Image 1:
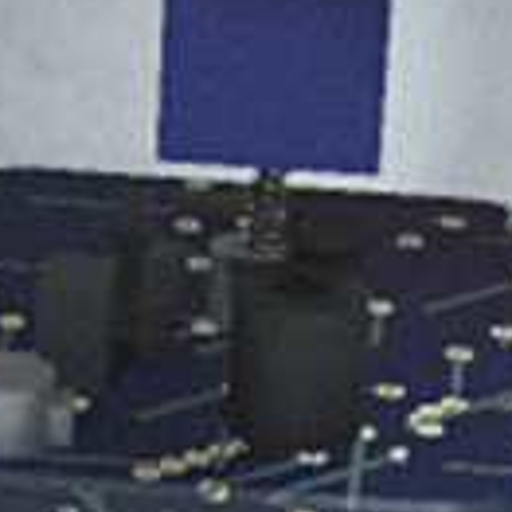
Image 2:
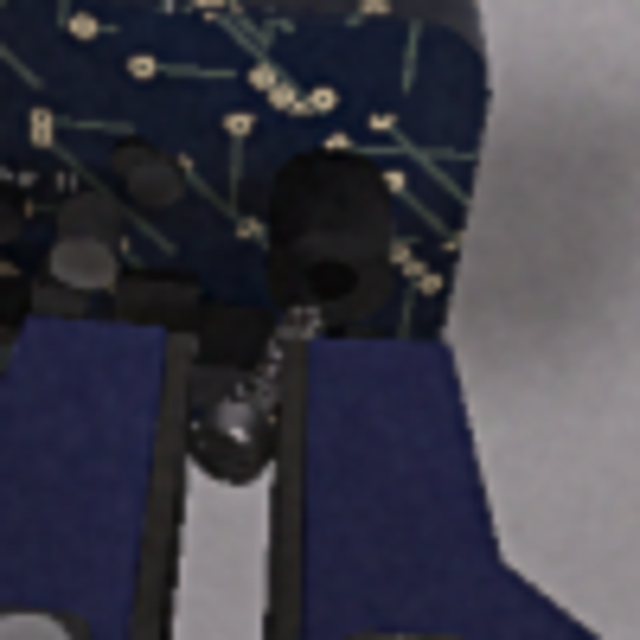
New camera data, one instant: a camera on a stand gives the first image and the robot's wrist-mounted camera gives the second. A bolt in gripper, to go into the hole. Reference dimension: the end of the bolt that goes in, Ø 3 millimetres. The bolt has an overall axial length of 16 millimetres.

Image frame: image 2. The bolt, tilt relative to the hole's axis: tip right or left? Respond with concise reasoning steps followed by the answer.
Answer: Tip at [305, 320]
10 mm back along its center line: [258, 401]
If it were straight, that would be at [303, 415]
The difference has a component of 45.2 px left
At about 14.35 px/mm, that's 45.2 / 14.35 = 3.1 mm
Its rear end leans asin(3.1 / 10) = 18° that way, so its tip points right
Answer: Right

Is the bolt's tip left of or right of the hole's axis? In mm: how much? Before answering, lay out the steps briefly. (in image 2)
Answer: Tip at [305, 320], hole at [330, 280]
Gap along the axis ≈ 1.5 mm
Pushed straight in, it lands at [306, 306]
Its miss has a component of 23.5 px left
Scale that way ≈ 13.34 px/mm
Offset = 23.5 / 13.34 = 1.8 mm
Answer: Left, 1.8 mm

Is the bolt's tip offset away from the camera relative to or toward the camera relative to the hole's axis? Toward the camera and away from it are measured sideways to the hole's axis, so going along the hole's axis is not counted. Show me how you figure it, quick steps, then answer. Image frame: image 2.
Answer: Image 2: tip at [305, 320], hole at [330, 280]
Image 1: tip at [260, 255], hole at [300, 287]
Let g be the gap along the axis, d the offset away from image 2's camera, and s the offset to the right in image 2
s ≈ -1.8 mm
In image 2 it looks 3.1 mm out along the axis: 0.68 g + 0.74 d + 0.01 s = 3.1
In image 1 it looks 2.0 mm out along the axis: 0.93 g - 0.01 d - 0.37 s = 2.0
Solving: g = 1.5 mm, d = 2.9 mm
Answer: Away

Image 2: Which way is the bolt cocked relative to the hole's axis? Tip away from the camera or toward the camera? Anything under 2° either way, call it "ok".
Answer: Away
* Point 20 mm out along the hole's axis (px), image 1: [315, 11]
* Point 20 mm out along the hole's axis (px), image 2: [328, 479]
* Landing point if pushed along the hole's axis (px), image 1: [259, 276]

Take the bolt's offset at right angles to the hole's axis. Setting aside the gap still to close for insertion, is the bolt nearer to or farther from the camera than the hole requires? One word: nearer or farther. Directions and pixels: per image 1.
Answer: farther

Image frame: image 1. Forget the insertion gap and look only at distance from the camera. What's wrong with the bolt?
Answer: Too far from the camera.
